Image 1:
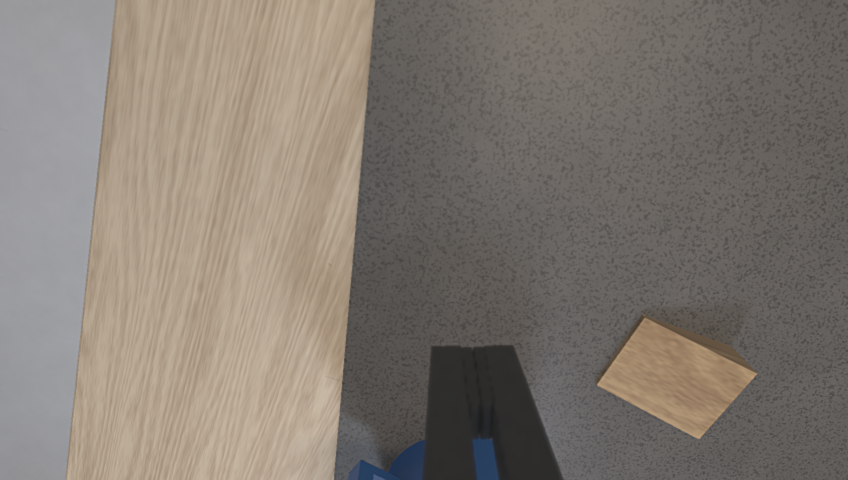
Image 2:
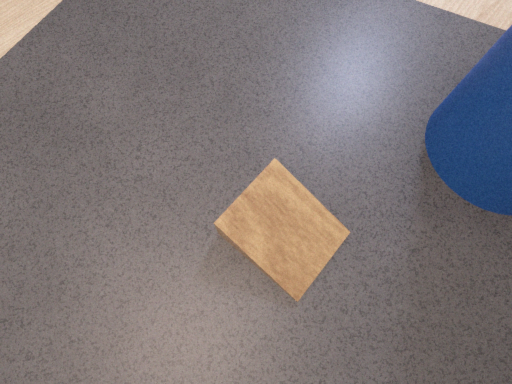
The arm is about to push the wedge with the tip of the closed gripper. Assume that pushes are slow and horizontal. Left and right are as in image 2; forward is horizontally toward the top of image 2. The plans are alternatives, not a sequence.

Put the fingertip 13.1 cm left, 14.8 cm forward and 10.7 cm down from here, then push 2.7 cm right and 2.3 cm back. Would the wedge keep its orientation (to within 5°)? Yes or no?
No

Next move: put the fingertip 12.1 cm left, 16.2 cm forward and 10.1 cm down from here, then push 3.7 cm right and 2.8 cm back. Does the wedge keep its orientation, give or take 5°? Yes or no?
Yes

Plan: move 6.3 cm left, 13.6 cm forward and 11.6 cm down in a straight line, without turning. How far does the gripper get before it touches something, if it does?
About 17.4 cm

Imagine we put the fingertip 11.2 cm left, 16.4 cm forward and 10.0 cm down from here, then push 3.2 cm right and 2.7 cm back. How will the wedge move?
It slides, and turns clockwise by about 20° (seen from above).

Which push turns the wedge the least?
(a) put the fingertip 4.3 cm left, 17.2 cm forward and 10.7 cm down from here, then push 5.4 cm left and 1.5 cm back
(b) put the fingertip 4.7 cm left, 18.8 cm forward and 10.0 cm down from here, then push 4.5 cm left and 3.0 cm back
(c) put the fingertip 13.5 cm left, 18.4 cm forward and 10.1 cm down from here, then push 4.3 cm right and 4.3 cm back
(c)
